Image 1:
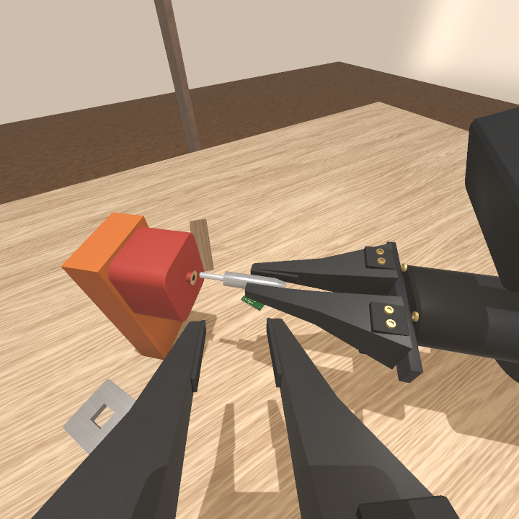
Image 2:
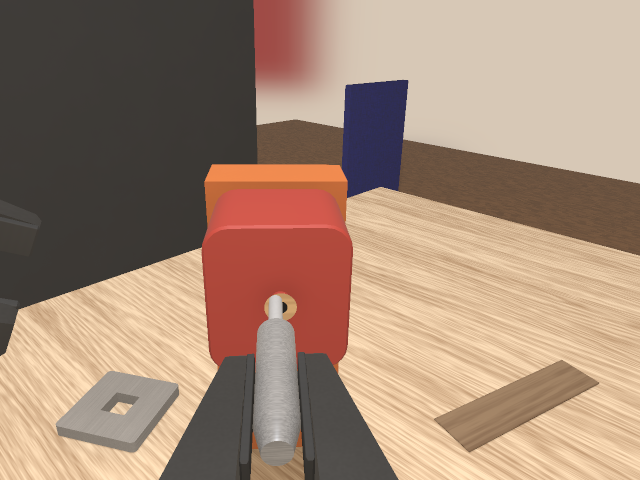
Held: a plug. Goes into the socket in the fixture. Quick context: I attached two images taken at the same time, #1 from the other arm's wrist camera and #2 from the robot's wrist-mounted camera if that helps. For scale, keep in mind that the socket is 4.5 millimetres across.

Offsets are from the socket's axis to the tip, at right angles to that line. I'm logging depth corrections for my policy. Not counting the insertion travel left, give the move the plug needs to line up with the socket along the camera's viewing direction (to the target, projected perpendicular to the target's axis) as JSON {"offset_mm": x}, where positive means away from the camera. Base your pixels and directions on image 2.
{"offset_mm": 7}
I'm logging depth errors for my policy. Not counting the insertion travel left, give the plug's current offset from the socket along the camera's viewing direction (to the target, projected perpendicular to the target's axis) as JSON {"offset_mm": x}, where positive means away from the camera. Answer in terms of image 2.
{"offset_mm": -7}
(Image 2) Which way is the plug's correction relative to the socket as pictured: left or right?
Right
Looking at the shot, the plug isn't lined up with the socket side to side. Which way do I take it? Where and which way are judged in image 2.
Right
